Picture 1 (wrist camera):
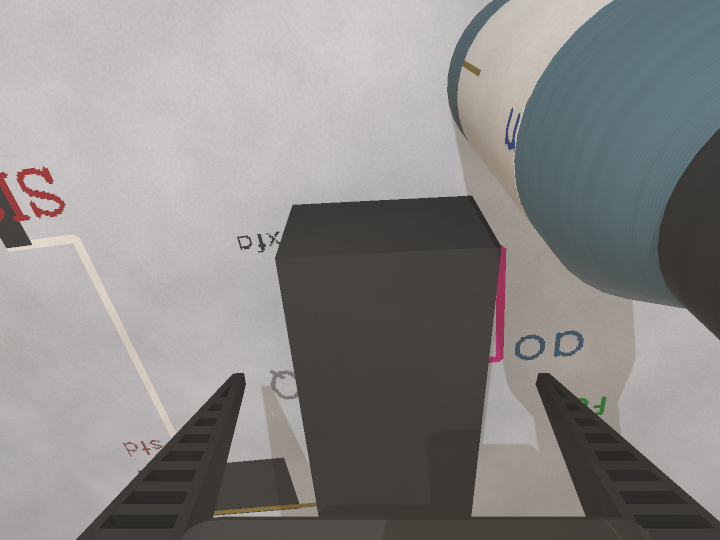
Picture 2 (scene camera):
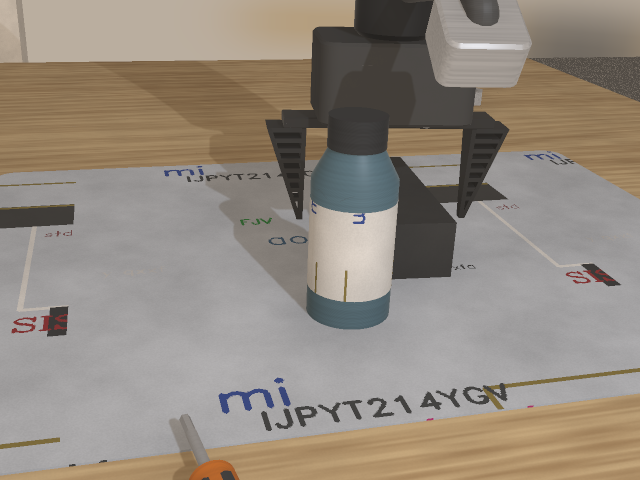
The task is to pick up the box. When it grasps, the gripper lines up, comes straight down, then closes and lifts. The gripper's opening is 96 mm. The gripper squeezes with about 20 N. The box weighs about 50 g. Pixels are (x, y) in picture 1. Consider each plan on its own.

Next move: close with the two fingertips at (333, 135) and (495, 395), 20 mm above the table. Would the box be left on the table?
Yes.

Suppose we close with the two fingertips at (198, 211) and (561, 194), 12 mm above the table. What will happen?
The body of the gripper hits the bottle on the way in.

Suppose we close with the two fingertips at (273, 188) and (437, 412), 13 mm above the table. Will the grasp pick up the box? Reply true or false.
false

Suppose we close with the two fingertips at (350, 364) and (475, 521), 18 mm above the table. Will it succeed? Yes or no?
No
